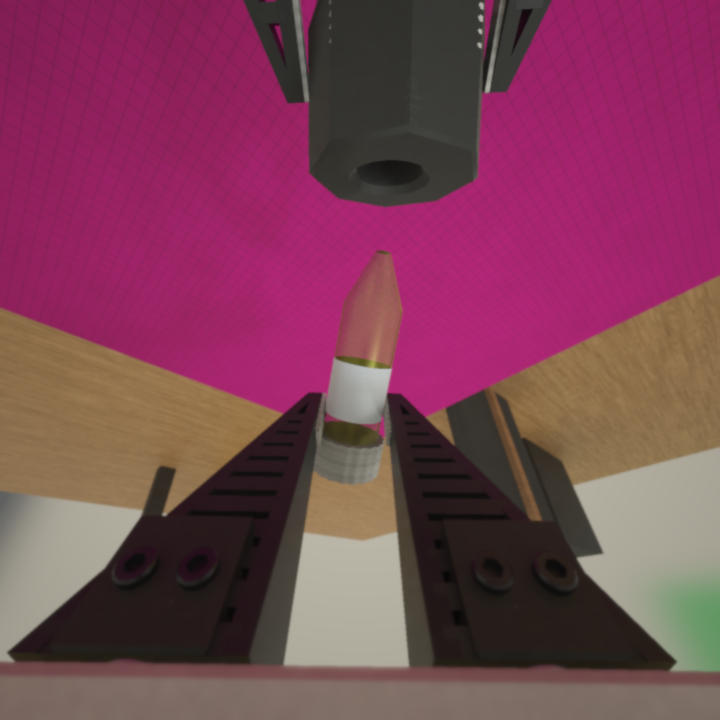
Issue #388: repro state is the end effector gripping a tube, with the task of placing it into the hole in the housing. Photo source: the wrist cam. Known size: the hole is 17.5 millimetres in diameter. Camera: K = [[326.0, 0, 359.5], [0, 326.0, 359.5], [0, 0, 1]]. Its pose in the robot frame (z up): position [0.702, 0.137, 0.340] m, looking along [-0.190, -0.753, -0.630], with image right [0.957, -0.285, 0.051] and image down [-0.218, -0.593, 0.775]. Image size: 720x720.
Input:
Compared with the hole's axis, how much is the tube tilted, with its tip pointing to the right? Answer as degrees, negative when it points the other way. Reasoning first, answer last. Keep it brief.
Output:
Tip at x=383, y=252
50 mm back along its center line: x=351, y=423
If it were straight, that would be at x=379, y=427
The difference has a component of 28.4 px to the left
At about 3.38 px/mm, that's 28.4 / 3.38 = 8.4 mm
Its tail end leans asin(8.4 / 50) = 10° that way, so its tip points to the right
Final answer: 10
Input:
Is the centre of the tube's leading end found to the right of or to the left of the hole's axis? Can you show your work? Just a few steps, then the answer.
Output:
Tip at x=383, y=252, hole at x=389, y=180
Gap along the axis ≈ 17.8 mm
Pushed straight in, it lands at x=384, y=184
Its miss has a component of 4.3 px to the left
Scale that way ≈ 3.77 px/mm
Offset = 4.3 / 3.77 = 1.1 mm
Final answer: left
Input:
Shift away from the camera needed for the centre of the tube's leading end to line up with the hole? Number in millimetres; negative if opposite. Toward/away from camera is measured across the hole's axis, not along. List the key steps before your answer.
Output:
Tip at x=383, y=252, hole at x=389, y=180
Gap along the axis ≈ 17.8 mm
Pushed straight in, it lands at x=384, y=184
Its miss has a component of 4.4 px further from the camera
Scale that way ≈ 1.6 px/mm
Offset = 4.4 / 1.6 = 2.8 mm
Final answer: -2.8
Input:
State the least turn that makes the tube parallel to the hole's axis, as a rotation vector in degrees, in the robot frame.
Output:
[1, 7, 7]
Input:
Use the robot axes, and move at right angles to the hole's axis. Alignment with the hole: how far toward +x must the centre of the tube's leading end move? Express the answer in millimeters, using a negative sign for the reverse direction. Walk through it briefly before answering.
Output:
Move to the right ≈ 1.1 mm, along [0.96, -0.24, 0.11]
Move further from the camera ≈ -2.7 mm, along [-0.09, -0.70, -0.71]
x: 1.1 × 0.96 + -2.7 × -0.09 = 1.3 mm
Final answer: 1.3
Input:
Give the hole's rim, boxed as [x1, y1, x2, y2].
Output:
[355, 164, 422, 193]
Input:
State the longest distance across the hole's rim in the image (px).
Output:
67 px
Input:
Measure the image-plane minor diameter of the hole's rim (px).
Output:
29 px
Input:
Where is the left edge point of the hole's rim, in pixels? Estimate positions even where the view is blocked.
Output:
x=355, y=180
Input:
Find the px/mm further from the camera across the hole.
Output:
1.7
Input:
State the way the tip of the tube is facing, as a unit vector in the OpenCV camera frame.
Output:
[0.18, -0.98, -0.13]
